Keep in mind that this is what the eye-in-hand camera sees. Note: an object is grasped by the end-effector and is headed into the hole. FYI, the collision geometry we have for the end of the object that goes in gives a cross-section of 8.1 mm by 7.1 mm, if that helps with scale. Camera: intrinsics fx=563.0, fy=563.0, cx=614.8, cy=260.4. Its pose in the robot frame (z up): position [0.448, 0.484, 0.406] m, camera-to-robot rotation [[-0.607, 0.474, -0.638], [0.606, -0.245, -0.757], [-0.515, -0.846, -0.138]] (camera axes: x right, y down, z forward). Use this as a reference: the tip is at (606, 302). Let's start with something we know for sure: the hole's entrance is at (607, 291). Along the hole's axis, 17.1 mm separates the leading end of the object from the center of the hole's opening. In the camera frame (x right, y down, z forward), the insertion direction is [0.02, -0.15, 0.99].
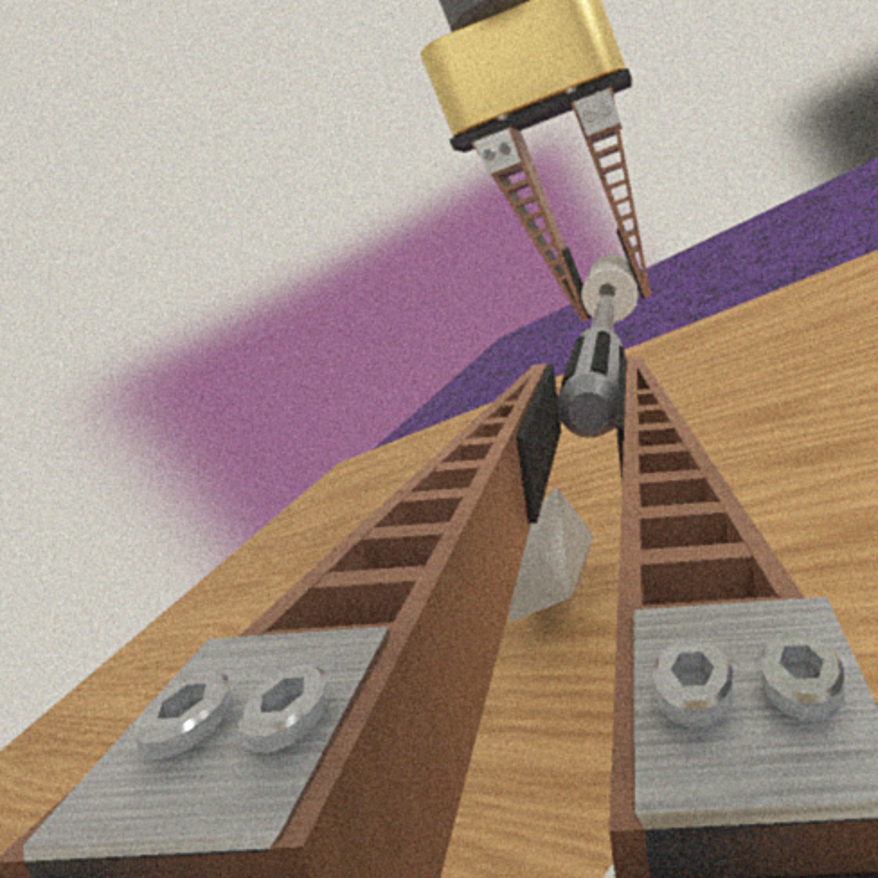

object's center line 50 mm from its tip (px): (602, 329)
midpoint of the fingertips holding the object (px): (590, 394)
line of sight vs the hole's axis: 12°
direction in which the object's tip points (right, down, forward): [0.02, -0.11, 0.99]
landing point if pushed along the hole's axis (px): (607, 294)
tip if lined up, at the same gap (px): (605, 299)

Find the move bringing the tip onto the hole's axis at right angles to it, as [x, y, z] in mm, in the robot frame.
[-0.4, 0.4, 1.6]

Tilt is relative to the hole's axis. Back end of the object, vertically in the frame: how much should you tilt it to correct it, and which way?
2°, down

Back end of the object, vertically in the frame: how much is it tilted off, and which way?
2°, up

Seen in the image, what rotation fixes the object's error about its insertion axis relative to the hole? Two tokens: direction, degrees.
anticlockwise 14

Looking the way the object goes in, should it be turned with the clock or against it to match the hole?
Against it

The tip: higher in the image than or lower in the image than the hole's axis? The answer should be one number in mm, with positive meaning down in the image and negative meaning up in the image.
1.6

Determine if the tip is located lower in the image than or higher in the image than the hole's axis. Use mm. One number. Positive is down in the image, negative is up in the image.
1.6

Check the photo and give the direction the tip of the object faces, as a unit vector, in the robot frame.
[-0.70, -0.71, -0.05]

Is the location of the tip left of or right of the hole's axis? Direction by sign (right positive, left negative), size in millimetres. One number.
0.3

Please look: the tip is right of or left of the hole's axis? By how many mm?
right, 0.3 mm
